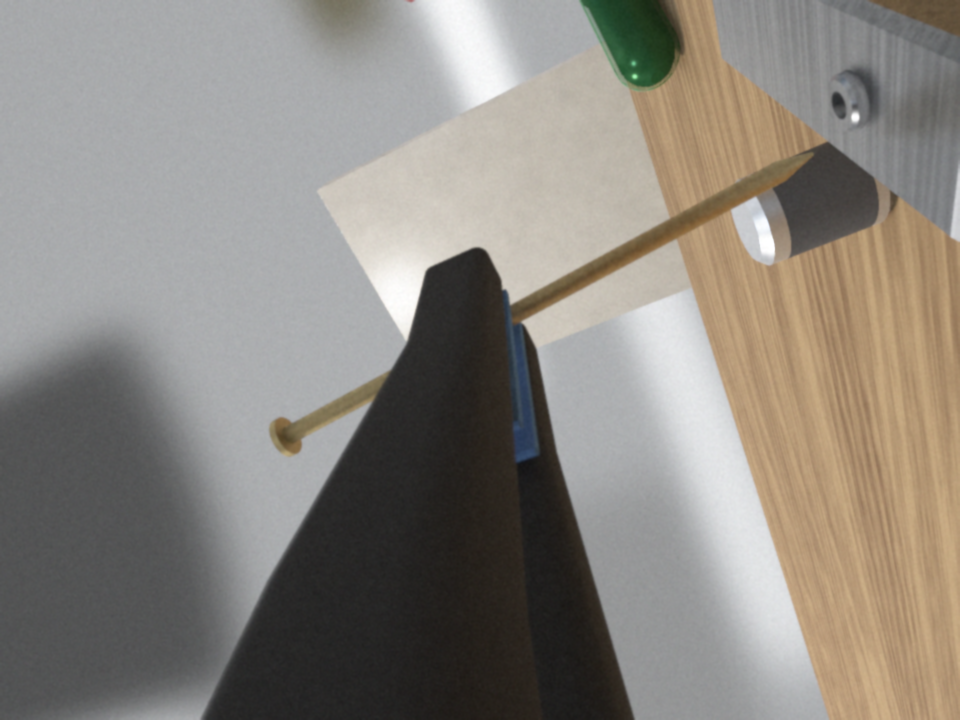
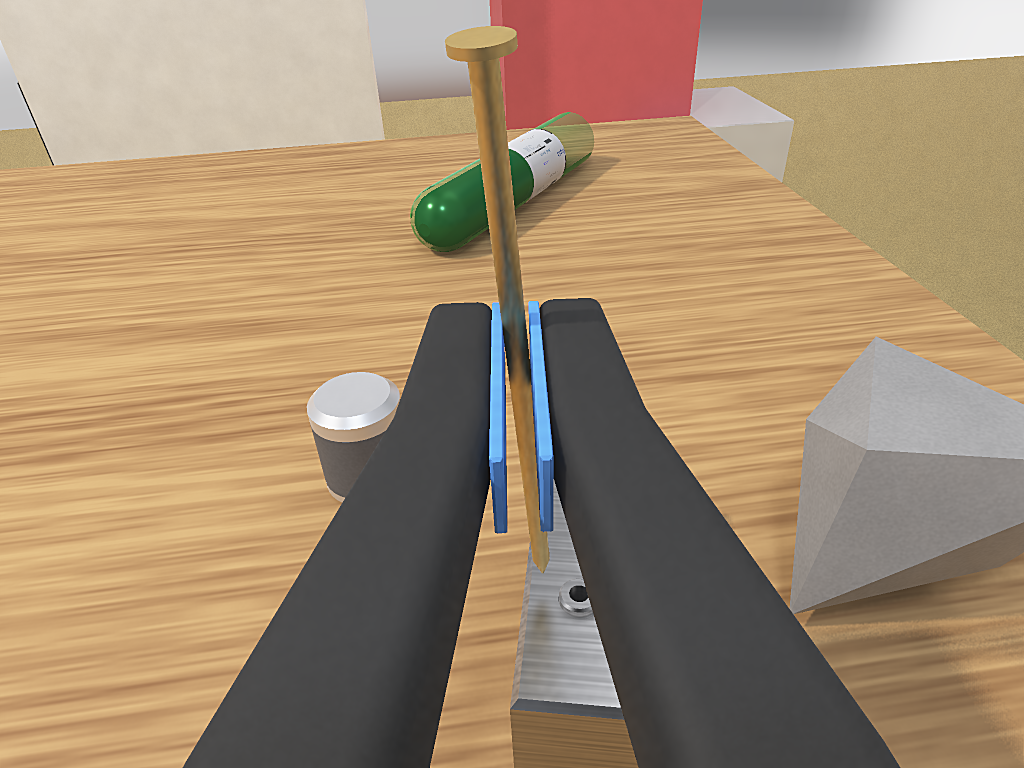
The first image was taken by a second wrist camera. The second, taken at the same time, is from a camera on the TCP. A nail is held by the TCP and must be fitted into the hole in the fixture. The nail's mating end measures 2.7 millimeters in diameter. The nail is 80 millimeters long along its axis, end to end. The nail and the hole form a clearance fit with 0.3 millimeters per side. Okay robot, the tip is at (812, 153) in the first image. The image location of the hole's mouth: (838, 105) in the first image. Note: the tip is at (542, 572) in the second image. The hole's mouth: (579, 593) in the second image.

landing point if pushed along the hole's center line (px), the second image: (542, 581)
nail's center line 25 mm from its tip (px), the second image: (531, 471)
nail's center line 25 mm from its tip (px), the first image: (625, 254)
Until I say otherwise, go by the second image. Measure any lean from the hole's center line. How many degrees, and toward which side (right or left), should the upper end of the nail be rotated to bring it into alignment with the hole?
3° to the right
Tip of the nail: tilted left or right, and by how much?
Right by 3°
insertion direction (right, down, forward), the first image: [0.90, -0.35, -0.24]
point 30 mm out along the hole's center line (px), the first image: (585, 216)
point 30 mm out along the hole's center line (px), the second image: (583, 452)
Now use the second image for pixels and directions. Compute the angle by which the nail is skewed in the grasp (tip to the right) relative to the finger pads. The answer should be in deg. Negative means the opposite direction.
3
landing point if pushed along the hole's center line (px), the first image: (832, 145)
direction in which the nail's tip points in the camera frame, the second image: [0.09, 0.74, 0.67]
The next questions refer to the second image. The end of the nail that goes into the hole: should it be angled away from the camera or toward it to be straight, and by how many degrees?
Toward the camera, 7°
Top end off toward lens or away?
toward
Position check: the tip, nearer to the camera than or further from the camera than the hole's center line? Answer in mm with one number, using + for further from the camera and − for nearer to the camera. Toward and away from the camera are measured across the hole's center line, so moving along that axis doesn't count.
2
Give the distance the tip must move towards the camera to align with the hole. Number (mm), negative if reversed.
2
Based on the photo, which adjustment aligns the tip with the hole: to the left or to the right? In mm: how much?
6 mm right
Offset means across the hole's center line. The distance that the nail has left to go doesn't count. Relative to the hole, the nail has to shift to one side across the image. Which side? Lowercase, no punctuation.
right
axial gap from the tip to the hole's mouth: 2 mm
